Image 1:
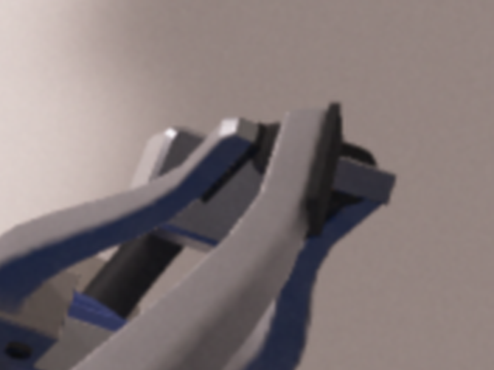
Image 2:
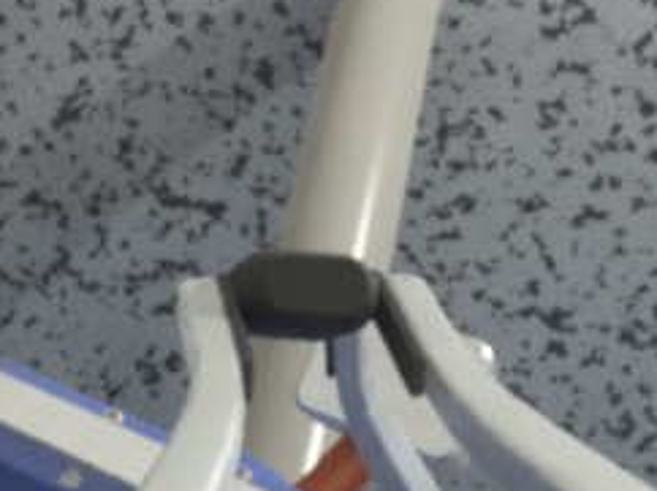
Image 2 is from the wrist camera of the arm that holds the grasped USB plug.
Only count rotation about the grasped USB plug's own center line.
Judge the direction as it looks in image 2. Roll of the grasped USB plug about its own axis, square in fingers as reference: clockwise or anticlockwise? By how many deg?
5.1° clockwise
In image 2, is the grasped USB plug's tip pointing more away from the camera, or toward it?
Away
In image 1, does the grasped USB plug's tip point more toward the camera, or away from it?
Toward
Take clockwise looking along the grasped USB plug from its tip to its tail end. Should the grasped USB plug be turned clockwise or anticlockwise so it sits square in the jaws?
Clockwise
